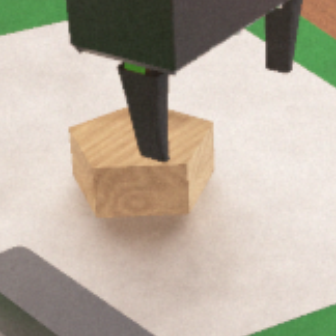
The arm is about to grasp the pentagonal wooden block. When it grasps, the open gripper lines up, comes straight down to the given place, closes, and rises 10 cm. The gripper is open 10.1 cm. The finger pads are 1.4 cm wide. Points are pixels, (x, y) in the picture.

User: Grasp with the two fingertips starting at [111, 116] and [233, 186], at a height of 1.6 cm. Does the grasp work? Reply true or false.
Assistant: true
